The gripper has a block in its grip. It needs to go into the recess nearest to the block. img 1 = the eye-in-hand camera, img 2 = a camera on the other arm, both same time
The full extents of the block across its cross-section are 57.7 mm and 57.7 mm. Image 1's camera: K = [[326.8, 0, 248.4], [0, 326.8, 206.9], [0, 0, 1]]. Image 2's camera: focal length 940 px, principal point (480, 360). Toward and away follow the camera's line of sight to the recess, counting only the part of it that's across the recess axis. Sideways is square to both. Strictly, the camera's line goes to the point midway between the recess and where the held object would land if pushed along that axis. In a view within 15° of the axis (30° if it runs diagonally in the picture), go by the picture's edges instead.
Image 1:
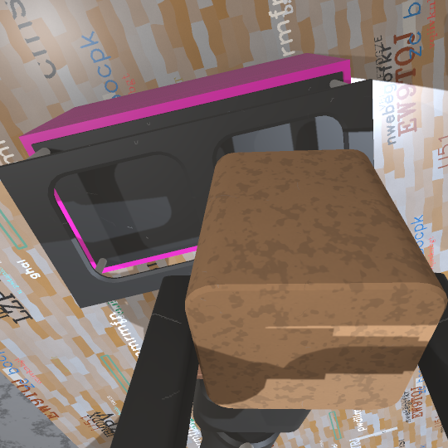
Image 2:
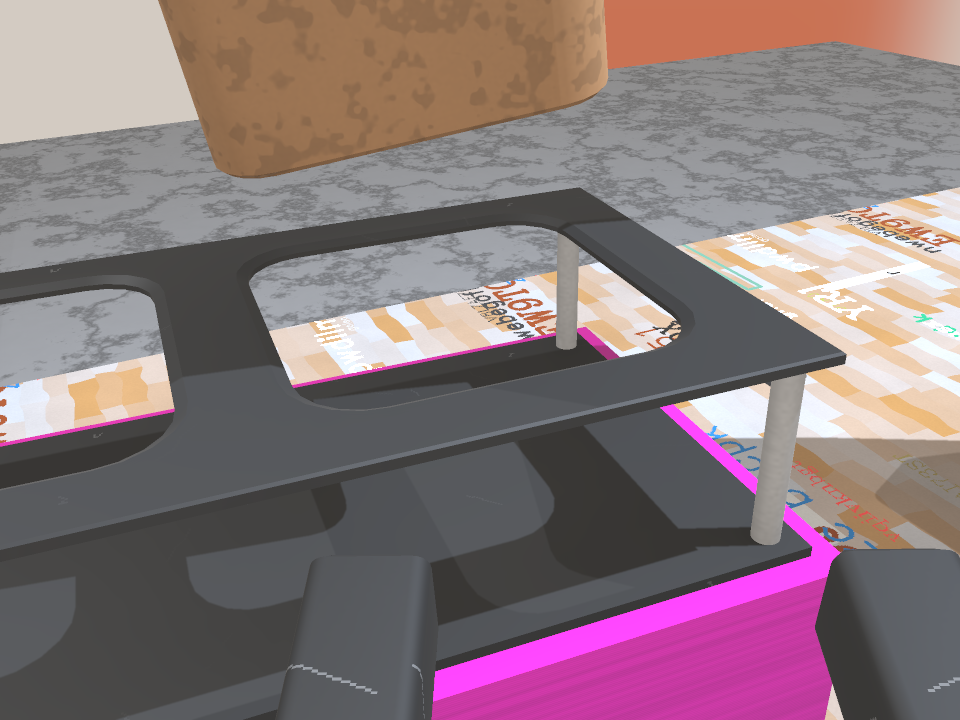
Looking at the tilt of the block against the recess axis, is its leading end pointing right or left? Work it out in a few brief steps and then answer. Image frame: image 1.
Leading end at (289, 213)
50 mm back along its center line: (302, 317)
If it were straight, that would be at (330, 298)
The difference has a component of 34.5 px left
At about 3.52 px/mm, that's 34.5 / 3.52 = 9.8 mm
Its back end leans asin(9.8 / 50) = 11° that way, so its leading end points right
Final answer: right
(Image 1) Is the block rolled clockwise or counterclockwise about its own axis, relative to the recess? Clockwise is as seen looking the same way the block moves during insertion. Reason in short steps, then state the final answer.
Across its leading end, its midline runs from (222, 214) to (358, 211)
Matched to the recess, that would run from (224, 222) to (359, 203)
So it's rolled about 9° clockwise
Final answer: clockwise
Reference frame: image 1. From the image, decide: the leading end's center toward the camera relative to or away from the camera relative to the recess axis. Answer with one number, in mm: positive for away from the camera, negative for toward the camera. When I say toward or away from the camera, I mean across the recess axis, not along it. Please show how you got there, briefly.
Image 1: leading end at (289, 213), recess at (286, 187)
Image 2: leading end at (392, 73), recess at (450, 290)
Let g be the gap along the axis, d the offset away from image 1's camera, and s the offset to the right in image 1
s ≈ -4.3 mm
In image 1 it looks 10.1 mm out along the axis: 0.46 g + 0.89 d + 0.02 s = 10.1
In image 2 it looks 35.3 mm out along the axis: 0.92 g - 0.33 d + 0.23 s = 35.3
Solving: g = 36.7 mm, d = -7.5 mm
Final answer: -7.5
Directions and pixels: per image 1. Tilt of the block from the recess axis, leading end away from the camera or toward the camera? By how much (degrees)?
4 degrees toward
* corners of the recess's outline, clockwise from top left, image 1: (210, 142), (343, 111), (350, 224), (239, 250)
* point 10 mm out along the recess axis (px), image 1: (291, 195)
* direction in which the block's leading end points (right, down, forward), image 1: [0.03, -0.59, 0.81]
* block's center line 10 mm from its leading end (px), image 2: (379, 10)
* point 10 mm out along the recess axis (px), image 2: (448, 237)
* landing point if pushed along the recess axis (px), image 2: (406, 284)
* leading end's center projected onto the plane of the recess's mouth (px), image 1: (273, 179)
